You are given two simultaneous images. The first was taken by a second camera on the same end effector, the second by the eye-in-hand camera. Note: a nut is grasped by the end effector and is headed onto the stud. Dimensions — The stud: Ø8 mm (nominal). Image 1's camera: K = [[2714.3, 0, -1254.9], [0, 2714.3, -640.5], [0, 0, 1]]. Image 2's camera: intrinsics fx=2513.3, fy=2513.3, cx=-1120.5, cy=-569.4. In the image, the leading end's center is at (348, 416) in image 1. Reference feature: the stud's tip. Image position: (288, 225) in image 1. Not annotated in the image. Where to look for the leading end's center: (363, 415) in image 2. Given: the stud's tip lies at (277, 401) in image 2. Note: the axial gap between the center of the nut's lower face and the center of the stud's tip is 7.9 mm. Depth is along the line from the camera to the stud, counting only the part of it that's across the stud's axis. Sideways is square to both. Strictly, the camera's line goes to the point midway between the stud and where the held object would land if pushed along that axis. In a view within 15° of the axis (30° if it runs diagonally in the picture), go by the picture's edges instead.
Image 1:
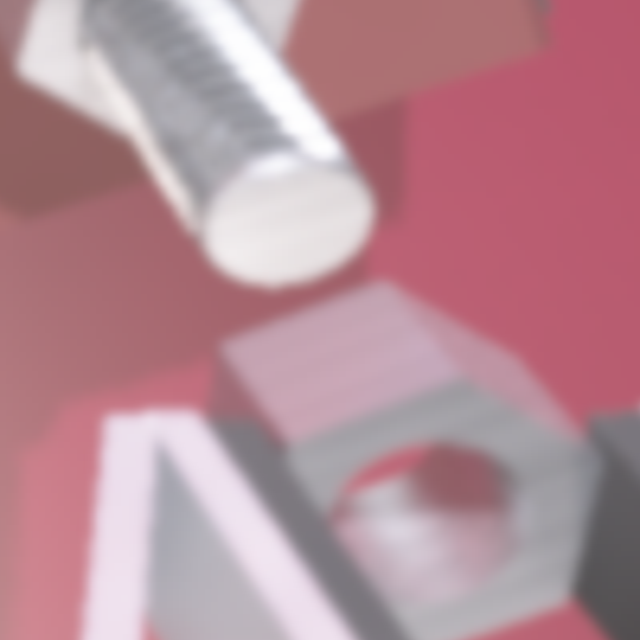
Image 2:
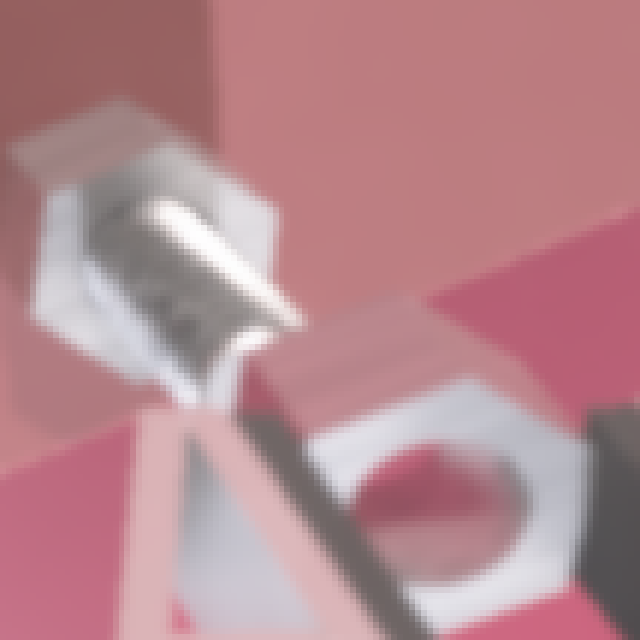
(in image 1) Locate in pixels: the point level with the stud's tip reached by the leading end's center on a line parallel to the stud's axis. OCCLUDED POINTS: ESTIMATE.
(269, 286)
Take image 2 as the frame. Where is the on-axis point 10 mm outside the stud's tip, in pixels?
(378, 513)
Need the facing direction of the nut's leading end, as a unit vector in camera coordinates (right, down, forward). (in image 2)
[0.06, -0.30, 0.95]
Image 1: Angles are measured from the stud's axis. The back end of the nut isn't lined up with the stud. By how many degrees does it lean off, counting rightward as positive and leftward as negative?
+5°
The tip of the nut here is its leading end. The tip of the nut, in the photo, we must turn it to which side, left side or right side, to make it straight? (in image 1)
right
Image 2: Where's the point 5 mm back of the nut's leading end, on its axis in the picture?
(417, 487)
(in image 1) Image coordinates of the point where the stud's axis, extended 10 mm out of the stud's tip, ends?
(392, 390)
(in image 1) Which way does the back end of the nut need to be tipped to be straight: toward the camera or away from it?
The back end needs to be tipped away from the camera.
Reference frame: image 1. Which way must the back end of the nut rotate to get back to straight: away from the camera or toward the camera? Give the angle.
Away from the camera, 7°
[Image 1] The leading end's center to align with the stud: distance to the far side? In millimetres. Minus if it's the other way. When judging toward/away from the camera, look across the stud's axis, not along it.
-3.2
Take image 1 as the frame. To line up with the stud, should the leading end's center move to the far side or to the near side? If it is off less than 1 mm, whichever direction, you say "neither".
near side
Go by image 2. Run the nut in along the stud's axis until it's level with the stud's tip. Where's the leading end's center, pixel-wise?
(284, 332)
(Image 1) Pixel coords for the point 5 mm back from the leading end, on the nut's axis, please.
(406, 494)
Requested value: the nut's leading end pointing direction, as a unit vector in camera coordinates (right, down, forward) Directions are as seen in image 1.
[0.06, -0.30, 0.95]
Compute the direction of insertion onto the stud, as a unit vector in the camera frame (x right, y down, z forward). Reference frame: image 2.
[0.06, -0.16, 0.99]
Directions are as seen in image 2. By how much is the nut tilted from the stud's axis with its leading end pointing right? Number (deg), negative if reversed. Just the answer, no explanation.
+6
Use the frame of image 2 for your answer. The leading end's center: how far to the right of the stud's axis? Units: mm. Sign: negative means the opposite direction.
+2.7
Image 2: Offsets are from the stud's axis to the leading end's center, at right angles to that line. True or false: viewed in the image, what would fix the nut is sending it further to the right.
False
